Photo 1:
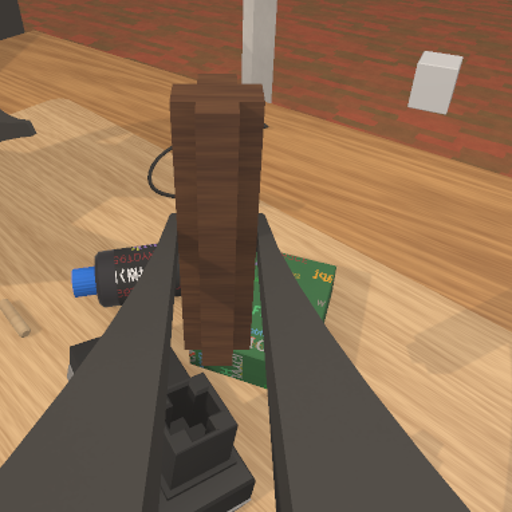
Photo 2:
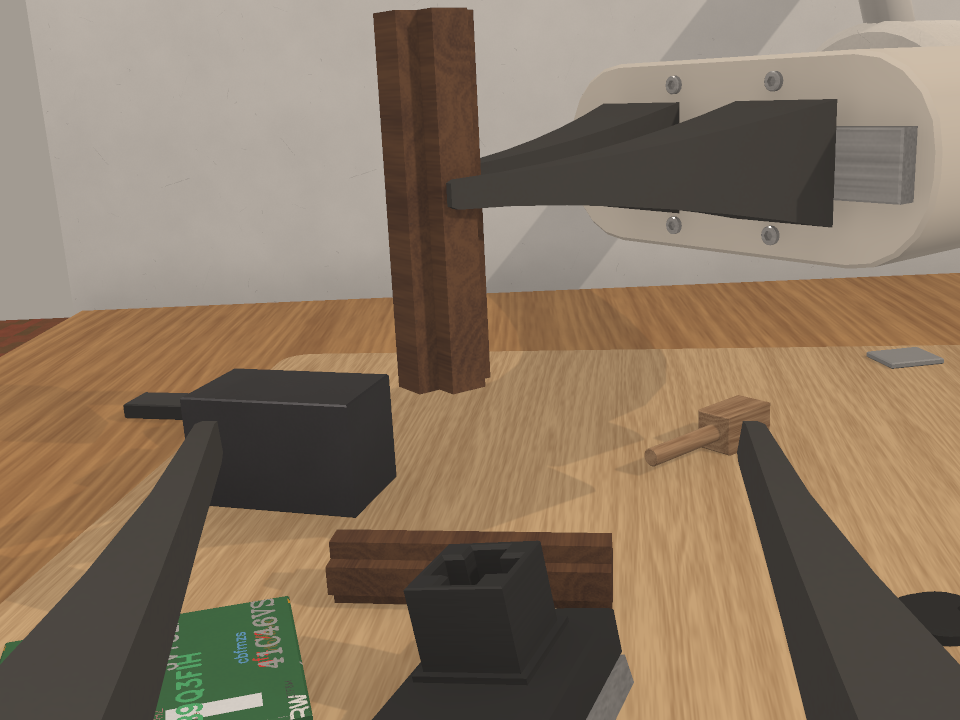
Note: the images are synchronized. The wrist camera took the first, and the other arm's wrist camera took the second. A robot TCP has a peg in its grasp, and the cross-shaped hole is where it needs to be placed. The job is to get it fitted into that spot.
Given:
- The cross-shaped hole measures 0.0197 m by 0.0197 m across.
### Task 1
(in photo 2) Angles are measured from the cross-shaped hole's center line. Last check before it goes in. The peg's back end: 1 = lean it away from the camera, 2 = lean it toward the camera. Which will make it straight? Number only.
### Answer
1
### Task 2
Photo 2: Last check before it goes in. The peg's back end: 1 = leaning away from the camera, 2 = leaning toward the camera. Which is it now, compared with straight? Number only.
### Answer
2
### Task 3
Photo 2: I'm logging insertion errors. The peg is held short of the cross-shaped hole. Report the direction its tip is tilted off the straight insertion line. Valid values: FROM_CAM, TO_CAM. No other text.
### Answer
FROM_CAM
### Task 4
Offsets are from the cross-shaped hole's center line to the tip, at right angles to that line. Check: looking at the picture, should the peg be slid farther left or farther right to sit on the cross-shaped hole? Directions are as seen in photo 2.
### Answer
Farther left
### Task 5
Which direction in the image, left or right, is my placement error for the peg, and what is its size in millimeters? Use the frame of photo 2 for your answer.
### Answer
Right, 3 mm
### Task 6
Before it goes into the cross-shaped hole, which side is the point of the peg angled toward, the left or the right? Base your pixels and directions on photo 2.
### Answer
It's angled toward the left.
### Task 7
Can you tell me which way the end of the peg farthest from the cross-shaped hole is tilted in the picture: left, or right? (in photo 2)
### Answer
Right
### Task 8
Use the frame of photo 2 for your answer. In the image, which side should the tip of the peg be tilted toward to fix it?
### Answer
Right
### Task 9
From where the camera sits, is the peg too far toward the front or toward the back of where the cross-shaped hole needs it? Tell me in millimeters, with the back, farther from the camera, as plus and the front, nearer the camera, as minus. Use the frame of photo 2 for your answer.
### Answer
+6 mm
